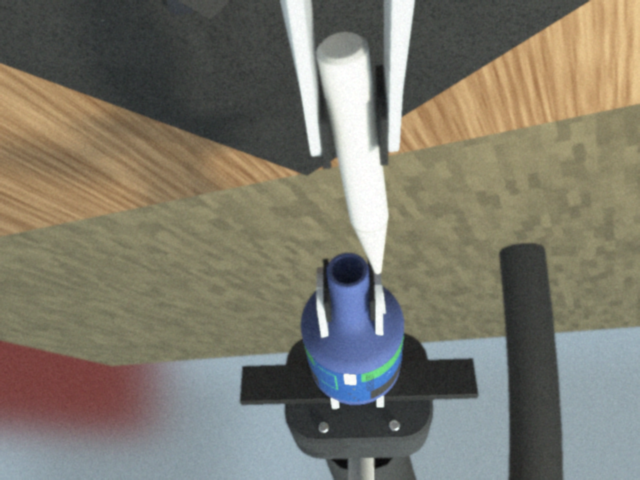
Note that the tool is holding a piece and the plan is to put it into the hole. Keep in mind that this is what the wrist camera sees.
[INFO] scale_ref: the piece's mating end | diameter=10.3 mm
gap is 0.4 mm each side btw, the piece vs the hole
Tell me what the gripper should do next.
Tilt the piece's tail end 5° right and 3° towards the camera, pivoting on its leading end. Shift the piece 10 mm left and 4 mm away from the camera. Then guide it straight in.

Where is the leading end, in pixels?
[377, 270]

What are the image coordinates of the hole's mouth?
[347, 269]

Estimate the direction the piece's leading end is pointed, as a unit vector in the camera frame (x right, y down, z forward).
[0.16, 0.58, 0.80]

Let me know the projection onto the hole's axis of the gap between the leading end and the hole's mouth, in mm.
6 mm

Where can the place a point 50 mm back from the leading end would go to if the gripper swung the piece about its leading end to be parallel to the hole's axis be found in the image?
[377, 171]
